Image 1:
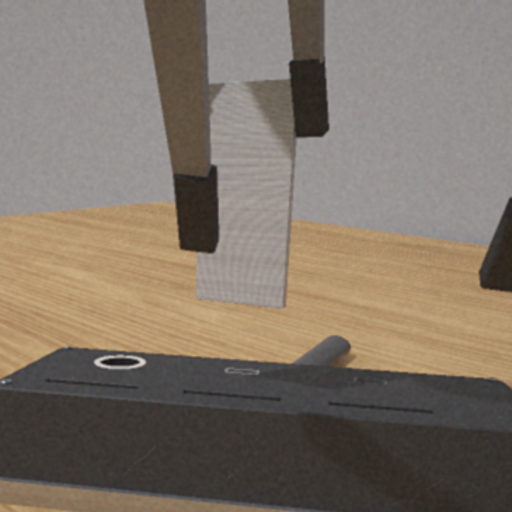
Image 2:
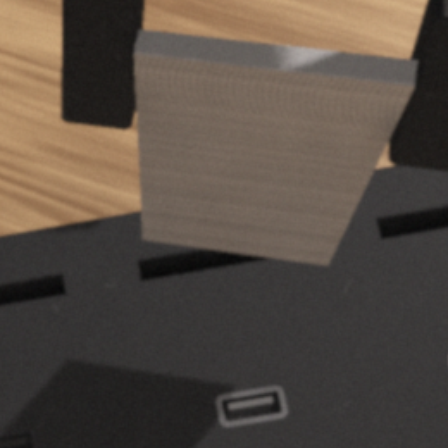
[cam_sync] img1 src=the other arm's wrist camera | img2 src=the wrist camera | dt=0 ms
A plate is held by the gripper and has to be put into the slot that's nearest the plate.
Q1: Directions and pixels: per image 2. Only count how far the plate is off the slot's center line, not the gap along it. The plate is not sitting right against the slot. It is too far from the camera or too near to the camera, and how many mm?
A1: Too near to the camera, by 7.7 mm.

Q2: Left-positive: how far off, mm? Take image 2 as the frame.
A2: -2.6 mm

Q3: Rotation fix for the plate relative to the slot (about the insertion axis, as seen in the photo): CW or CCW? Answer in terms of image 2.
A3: CCW

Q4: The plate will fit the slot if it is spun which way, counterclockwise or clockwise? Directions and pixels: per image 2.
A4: counterclockwise

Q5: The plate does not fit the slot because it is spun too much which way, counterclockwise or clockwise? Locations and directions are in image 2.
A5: clockwise
